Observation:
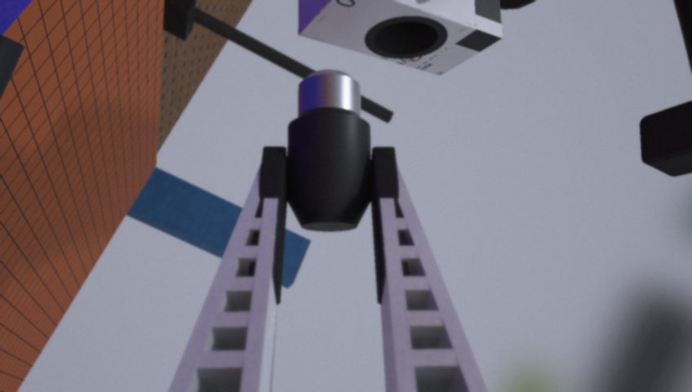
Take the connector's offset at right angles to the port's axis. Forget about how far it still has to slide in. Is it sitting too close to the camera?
No
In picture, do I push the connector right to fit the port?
Yes
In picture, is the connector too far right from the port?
No
